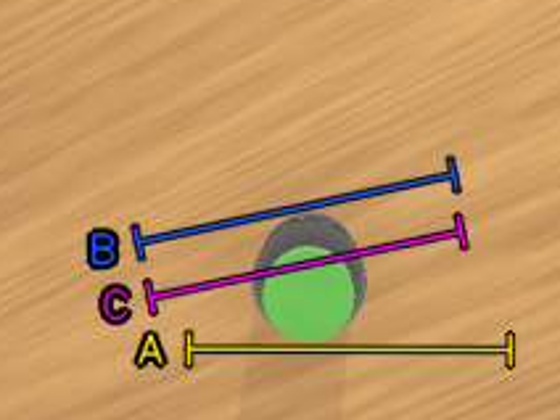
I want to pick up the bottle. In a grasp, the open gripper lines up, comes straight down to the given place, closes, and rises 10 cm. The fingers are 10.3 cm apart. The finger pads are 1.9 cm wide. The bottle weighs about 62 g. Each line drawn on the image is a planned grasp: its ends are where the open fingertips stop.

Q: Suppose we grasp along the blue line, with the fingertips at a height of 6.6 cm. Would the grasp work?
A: No
